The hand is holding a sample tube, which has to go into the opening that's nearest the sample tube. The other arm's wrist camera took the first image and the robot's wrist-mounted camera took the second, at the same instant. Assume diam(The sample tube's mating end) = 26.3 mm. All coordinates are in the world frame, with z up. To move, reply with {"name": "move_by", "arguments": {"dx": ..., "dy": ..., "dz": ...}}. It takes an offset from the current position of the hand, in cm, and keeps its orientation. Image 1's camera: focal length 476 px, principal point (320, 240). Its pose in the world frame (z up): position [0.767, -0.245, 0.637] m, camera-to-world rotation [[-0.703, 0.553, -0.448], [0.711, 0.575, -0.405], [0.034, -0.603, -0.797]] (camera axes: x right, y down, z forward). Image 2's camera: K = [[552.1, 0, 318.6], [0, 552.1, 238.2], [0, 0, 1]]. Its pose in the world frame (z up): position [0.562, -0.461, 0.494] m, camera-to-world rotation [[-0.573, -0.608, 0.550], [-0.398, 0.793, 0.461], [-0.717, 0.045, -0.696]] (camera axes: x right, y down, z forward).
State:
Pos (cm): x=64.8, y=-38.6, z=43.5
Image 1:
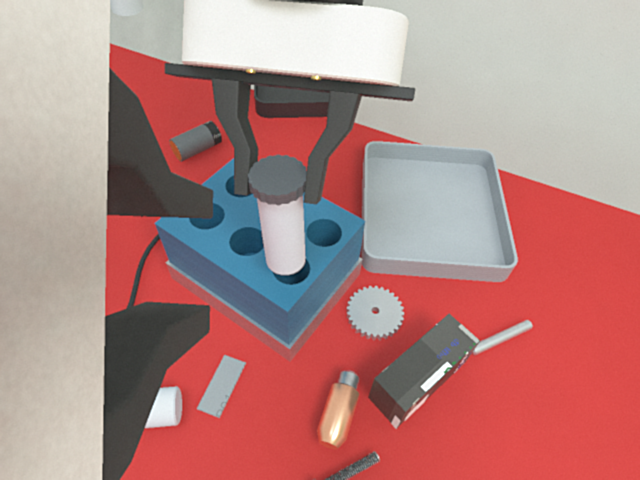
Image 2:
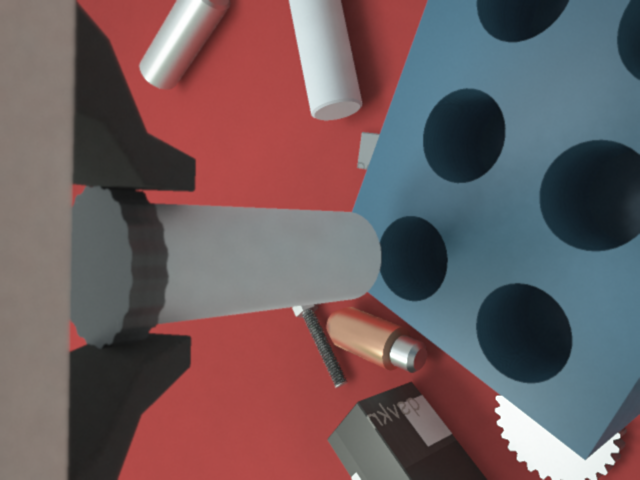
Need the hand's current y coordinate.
-38.6 cm
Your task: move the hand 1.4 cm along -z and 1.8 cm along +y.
{"name": "move_by", "arguments": {"dx": 0.0, "dy": 1.8, "dz": -1.4}}
